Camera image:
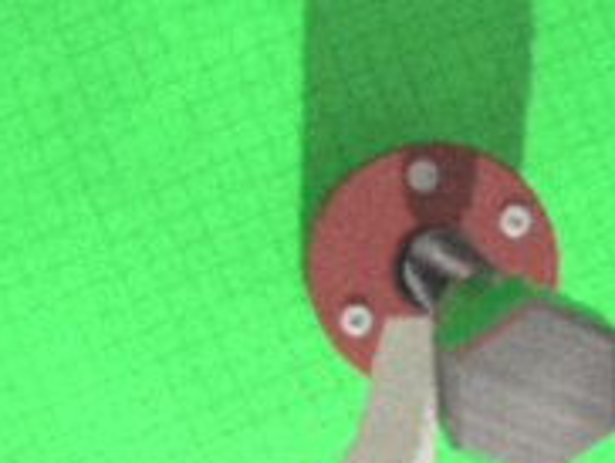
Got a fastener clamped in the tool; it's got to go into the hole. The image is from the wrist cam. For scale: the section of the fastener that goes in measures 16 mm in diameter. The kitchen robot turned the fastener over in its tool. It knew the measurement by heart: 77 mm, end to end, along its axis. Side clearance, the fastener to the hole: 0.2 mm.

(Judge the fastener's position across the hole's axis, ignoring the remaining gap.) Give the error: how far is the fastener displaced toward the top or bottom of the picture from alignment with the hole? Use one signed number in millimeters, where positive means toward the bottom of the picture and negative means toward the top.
-1.6 mm
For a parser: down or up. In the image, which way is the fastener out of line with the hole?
up
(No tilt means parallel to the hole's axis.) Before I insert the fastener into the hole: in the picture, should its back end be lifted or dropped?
Lifted
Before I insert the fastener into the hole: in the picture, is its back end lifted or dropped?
Dropped
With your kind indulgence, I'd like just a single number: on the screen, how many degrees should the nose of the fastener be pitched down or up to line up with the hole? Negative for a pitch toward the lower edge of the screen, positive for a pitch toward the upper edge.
-11°
